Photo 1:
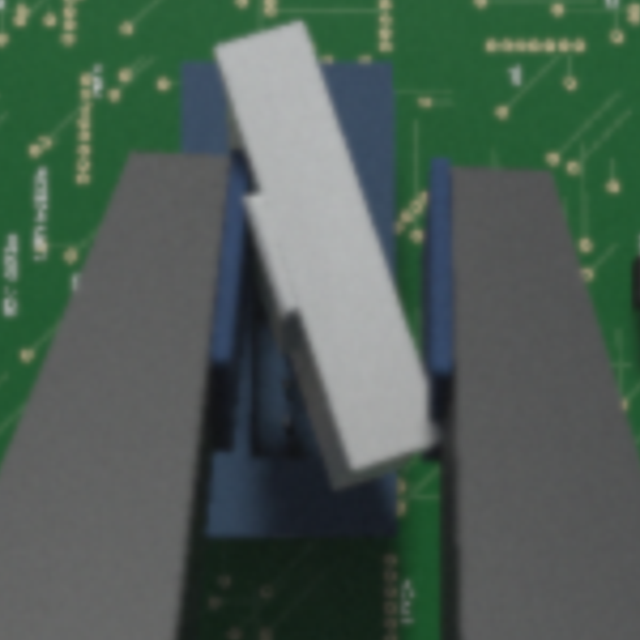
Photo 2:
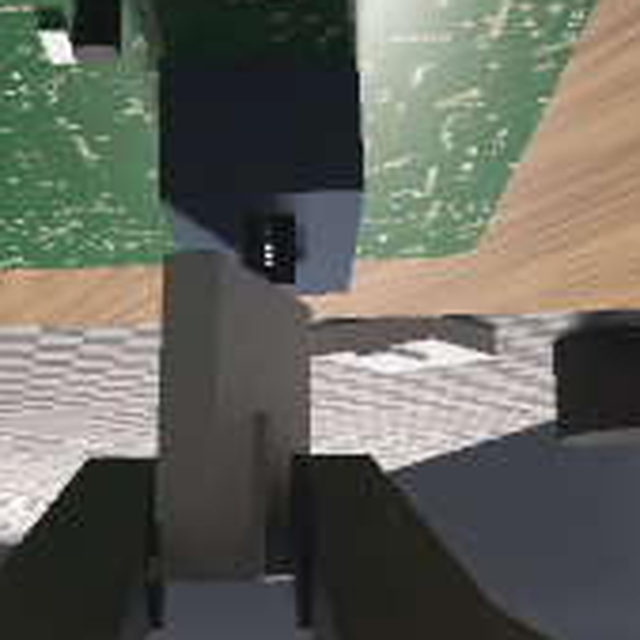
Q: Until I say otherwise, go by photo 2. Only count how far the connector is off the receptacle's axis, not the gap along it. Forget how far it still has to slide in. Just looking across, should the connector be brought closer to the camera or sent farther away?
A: farther away
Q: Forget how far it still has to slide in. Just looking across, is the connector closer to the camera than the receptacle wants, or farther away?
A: closer
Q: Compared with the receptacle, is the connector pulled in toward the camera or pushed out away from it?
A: Pulled in
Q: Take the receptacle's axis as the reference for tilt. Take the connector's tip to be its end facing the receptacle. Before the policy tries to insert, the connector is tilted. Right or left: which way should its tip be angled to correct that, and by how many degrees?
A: Left, 2.3 degrees
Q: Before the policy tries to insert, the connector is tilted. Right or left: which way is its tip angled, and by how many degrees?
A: Right, 2.3 degrees
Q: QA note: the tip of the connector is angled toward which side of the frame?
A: Right
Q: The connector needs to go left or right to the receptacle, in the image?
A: Right
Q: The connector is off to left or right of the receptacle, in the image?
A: Left
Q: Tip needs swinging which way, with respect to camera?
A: Away from the camera.
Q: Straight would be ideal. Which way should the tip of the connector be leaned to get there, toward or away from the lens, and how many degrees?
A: Away from the lens, 1.6°
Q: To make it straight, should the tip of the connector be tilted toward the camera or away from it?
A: The tip should be tilted 1.6° away from the camera.
